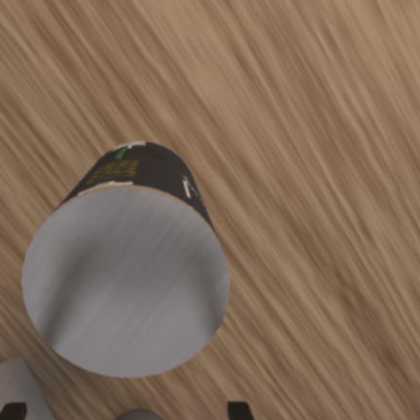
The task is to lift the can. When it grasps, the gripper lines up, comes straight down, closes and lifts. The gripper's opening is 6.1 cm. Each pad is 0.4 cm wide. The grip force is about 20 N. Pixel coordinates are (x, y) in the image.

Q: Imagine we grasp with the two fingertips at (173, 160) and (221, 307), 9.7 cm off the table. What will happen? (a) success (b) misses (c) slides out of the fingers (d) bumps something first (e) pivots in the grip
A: c
